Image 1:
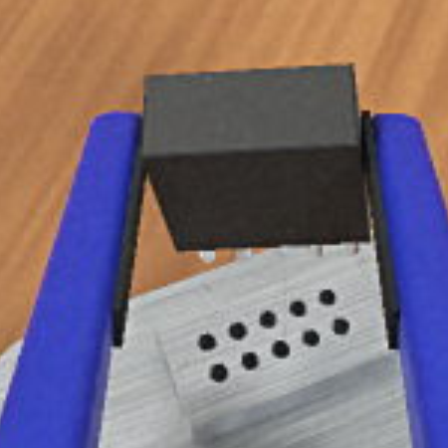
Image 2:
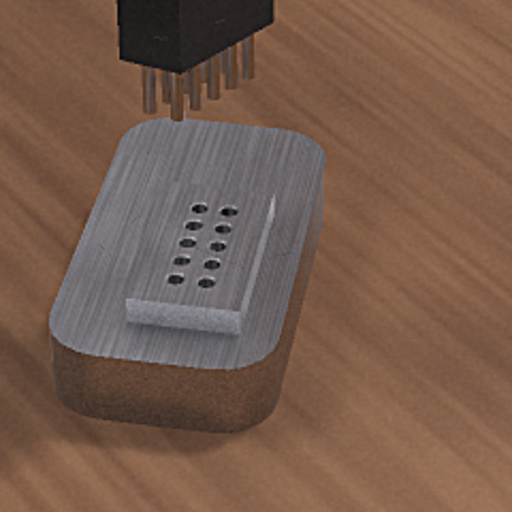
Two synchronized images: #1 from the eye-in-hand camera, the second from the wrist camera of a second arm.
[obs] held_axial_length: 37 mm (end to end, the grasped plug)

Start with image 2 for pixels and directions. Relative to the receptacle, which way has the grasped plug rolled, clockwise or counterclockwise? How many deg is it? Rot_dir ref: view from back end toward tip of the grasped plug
clockwise, 22 degrees

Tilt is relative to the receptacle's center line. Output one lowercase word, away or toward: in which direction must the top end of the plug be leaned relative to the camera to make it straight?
toward

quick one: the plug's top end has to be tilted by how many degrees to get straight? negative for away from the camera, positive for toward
+10°
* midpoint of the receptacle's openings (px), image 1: (274, 333)
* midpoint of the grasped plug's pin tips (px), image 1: (279, 235)
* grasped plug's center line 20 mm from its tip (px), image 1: (263, 170)
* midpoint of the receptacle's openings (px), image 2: (202, 243)
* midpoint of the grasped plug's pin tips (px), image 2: (200, 94)
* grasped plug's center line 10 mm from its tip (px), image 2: (198, 33)
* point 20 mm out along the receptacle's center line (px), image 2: (201, 142)
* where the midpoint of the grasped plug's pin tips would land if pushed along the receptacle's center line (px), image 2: (202, 242)
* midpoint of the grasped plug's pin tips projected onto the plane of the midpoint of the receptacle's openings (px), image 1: (273, 334)
